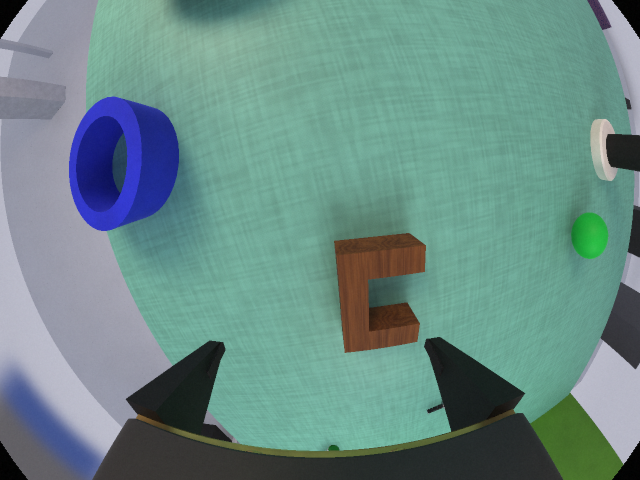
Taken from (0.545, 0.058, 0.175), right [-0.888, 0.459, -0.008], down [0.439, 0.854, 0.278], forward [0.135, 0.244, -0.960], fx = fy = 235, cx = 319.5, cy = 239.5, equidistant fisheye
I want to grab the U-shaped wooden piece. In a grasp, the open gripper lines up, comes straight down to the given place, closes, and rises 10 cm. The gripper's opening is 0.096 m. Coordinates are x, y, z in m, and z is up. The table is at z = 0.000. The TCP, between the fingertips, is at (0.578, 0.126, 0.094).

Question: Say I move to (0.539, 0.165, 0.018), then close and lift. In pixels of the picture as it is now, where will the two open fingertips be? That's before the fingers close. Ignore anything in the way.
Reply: (330, 299) and (444, 292)

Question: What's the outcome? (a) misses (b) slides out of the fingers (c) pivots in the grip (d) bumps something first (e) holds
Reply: e
